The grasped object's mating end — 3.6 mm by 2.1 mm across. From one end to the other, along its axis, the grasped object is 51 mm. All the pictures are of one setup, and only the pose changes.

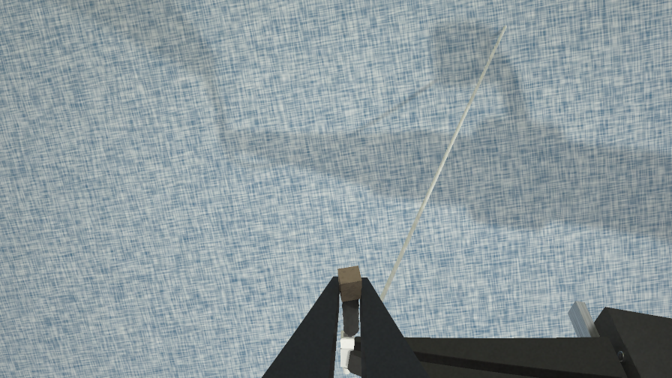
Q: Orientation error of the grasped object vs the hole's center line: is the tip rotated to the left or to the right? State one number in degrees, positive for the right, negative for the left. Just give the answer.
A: 2
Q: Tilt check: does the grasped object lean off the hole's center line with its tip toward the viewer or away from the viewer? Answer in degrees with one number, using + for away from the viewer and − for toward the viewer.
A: 11
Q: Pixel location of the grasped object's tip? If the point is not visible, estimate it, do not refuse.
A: (351, 334)
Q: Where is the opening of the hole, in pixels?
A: (347, 334)
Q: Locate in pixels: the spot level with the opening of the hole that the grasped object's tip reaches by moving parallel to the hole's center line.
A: (351, 335)
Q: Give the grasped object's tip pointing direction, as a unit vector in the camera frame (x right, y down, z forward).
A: [0.04, 0.71, 0.71]
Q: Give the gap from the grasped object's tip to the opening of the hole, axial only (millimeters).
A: 0.4 mm

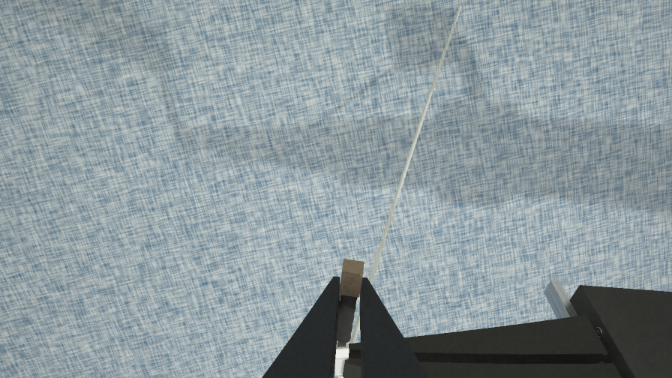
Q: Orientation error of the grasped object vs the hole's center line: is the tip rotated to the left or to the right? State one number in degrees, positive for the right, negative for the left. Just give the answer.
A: -5
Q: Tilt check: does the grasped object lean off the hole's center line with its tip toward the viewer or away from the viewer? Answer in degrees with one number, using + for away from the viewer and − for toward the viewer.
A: -2
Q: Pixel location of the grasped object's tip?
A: (341, 344)
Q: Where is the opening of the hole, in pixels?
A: (341, 344)
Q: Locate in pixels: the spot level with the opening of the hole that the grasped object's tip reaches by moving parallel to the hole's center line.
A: (341, 346)
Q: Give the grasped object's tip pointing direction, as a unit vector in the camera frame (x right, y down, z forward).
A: [-0.08, 0.82, 0.57]
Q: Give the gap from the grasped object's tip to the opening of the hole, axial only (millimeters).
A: 1.3 mm

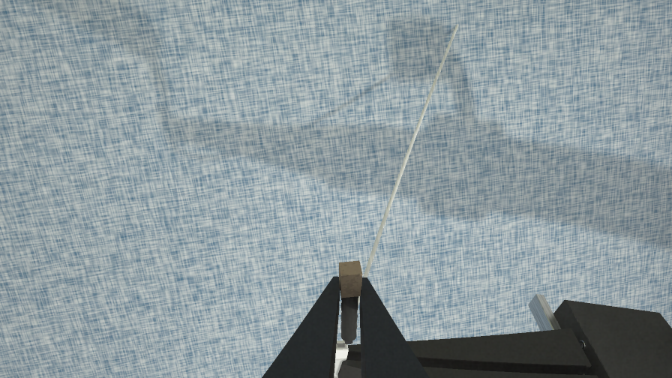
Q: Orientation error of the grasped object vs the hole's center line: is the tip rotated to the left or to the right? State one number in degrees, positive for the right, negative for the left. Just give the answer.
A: 6
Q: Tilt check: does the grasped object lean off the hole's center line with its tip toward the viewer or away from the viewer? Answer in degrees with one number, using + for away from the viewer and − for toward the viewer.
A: 2
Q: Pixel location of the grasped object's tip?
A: (348, 342)
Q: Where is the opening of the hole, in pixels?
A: (341, 345)
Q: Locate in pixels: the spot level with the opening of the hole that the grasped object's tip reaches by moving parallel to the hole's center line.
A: (348, 344)
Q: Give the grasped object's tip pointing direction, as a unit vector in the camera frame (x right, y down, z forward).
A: [0.00, 0.80, 0.60]
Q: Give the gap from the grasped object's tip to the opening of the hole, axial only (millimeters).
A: 1.6 mm

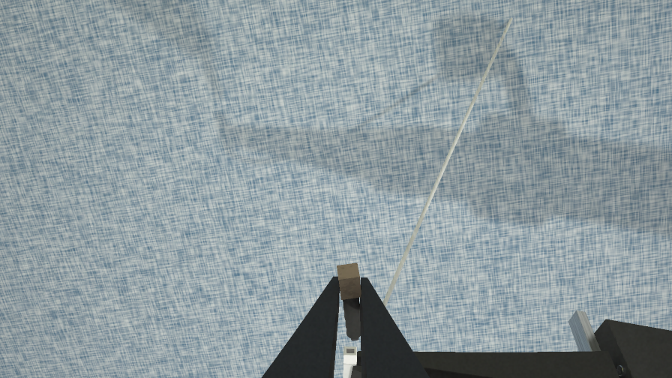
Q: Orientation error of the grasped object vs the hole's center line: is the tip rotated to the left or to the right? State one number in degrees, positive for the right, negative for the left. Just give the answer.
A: 4
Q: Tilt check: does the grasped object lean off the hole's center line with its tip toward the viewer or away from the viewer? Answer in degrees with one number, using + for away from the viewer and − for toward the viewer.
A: 4
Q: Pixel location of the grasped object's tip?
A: (354, 339)
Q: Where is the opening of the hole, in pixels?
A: (350, 350)
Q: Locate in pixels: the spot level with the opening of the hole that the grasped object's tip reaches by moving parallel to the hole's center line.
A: (354, 349)
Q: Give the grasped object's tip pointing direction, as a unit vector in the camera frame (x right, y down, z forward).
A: [0.08, 0.76, 0.65]
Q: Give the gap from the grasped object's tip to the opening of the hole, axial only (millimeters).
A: 8.4 mm

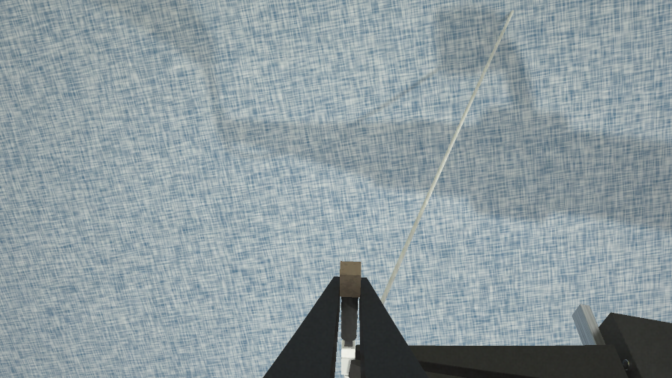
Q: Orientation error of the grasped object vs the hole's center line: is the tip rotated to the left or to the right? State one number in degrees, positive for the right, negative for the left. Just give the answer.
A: 0
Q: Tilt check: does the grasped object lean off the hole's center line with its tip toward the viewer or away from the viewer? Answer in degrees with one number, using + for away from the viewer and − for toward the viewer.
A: 0
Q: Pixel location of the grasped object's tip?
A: (348, 342)
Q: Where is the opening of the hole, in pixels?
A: (348, 344)
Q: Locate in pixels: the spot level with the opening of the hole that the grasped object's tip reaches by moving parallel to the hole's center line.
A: (348, 344)
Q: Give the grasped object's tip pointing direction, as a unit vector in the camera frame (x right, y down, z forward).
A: [0.00, 0.80, 0.60]
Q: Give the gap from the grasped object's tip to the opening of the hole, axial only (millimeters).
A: 1.1 mm

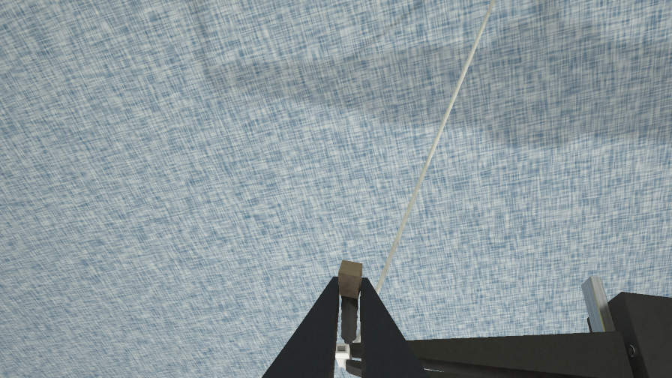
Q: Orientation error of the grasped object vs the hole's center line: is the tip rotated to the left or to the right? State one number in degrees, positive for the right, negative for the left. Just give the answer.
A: -9
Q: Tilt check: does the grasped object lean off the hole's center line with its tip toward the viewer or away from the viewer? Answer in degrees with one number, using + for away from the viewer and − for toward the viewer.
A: -13
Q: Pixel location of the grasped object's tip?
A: (348, 342)
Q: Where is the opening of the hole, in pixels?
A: (341, 348)
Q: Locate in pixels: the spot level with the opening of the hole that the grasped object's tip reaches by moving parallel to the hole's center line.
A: (348, 343)
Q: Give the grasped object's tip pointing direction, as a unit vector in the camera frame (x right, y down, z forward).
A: [0.00, 0.80, 0.60]
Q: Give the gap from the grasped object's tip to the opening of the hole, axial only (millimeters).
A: 1.3 mm

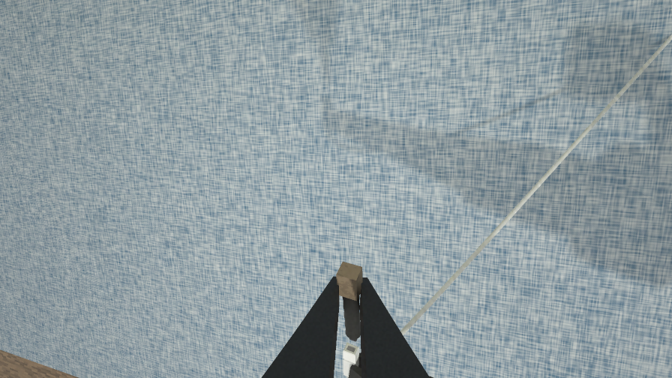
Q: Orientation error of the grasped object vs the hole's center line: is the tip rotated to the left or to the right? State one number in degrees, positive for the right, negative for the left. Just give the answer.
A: 2
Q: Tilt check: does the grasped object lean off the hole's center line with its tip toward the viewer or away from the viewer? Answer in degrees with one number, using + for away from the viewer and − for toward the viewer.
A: 2
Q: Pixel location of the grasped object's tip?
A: (353, 339)
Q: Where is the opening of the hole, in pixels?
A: (351, 348)
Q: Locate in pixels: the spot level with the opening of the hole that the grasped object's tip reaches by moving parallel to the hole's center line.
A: (353, 348)
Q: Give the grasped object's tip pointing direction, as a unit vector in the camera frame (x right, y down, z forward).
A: [0.06, 0.76, 0.64]
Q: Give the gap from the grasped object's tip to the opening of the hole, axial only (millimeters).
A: 7.7 mm

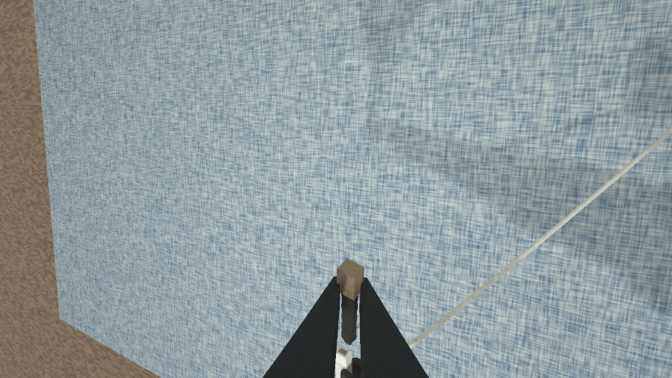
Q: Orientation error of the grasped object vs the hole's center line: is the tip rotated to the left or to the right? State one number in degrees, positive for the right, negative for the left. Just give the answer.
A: -2
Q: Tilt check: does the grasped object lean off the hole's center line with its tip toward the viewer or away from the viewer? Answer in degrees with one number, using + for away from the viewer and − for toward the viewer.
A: 2
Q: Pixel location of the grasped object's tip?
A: (348, 342)
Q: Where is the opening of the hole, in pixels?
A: (342, 351)
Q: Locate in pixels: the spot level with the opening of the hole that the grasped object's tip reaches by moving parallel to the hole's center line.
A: (348, 344)
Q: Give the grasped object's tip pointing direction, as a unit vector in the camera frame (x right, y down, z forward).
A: [0.00, 0.80, 0.60]
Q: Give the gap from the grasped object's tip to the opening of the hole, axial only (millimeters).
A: 1.2 mm
